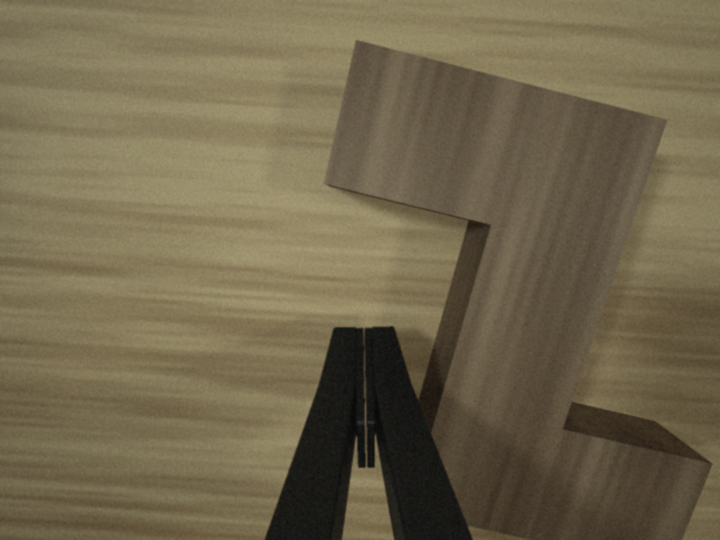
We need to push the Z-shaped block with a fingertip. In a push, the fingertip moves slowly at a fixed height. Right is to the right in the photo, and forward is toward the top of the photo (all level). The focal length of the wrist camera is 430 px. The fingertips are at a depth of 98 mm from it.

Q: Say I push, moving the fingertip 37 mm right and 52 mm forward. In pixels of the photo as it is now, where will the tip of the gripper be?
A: [541, 107]

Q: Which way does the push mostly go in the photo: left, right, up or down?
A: up

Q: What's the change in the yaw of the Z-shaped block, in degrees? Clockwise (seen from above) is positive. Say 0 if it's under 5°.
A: 27
